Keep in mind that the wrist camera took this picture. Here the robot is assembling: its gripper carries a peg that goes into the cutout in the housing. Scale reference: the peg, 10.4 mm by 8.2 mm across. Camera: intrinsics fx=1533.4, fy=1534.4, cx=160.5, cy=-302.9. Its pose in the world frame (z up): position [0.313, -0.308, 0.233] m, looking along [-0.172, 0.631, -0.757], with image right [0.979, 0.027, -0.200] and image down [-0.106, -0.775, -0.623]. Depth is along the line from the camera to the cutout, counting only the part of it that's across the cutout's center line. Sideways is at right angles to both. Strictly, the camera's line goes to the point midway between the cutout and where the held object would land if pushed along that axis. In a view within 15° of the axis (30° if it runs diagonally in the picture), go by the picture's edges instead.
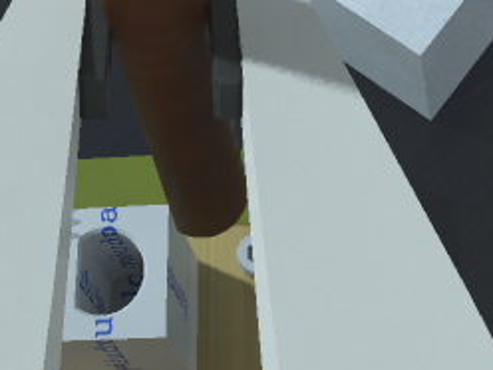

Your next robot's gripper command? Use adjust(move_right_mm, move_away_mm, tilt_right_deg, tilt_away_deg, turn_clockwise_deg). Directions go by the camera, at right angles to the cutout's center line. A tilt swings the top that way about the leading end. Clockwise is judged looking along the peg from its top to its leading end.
adjust(-15.1, 11.4, -4, 2, 1)
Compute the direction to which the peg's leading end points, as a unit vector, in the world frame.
[-0.07, 0.00, -1.00]
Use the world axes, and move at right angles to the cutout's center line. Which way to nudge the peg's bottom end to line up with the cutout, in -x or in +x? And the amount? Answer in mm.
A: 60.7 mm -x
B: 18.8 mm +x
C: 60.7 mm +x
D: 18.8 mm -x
D
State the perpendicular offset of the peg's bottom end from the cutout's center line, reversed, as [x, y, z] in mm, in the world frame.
[-18.8, 2.0, 0.0]
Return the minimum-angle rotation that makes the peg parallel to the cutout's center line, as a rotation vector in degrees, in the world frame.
[0, -4, 0]
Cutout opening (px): (103, 271)
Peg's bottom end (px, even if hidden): (203, 193)
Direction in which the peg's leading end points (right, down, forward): [0.13, 0.63, 0.77]
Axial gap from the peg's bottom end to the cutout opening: 29.8 mm
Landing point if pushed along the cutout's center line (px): (244, 281)
